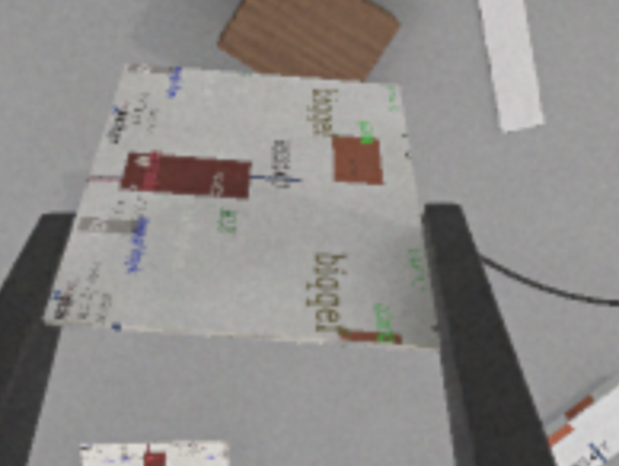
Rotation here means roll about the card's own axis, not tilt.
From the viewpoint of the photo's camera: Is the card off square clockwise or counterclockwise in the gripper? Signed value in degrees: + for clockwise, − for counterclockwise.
6.6

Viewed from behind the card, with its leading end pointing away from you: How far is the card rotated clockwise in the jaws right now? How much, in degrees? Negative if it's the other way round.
6.6
